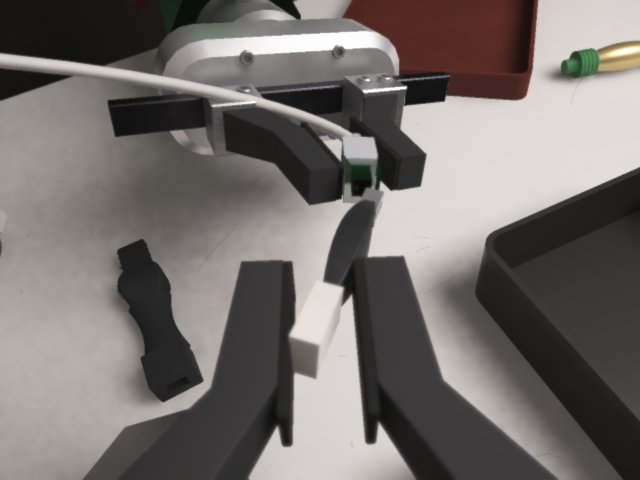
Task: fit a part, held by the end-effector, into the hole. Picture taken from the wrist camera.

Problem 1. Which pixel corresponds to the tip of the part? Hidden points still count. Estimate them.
(374, 195)

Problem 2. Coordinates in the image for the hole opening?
(362, 188)

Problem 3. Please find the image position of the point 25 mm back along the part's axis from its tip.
(348, 254)

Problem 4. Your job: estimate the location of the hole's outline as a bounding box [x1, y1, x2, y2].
[351, 179, 372, 197]

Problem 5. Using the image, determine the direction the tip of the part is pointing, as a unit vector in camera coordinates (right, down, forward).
[0.31, -0.56, 0.77]

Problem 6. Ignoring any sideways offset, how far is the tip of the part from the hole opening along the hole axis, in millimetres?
5.3 mm

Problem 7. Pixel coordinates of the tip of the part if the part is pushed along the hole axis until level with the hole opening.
(373, 185)

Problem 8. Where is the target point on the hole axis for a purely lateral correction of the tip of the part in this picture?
(363, 199)

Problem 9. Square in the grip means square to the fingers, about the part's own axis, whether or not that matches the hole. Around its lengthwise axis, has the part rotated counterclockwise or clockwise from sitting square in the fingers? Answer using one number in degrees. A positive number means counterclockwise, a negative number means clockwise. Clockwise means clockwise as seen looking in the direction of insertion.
-6

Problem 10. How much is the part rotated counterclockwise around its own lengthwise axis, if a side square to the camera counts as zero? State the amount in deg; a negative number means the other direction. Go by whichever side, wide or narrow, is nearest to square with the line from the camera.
13

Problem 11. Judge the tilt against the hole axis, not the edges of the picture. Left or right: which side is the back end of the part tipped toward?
Left

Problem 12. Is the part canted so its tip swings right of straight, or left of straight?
Right
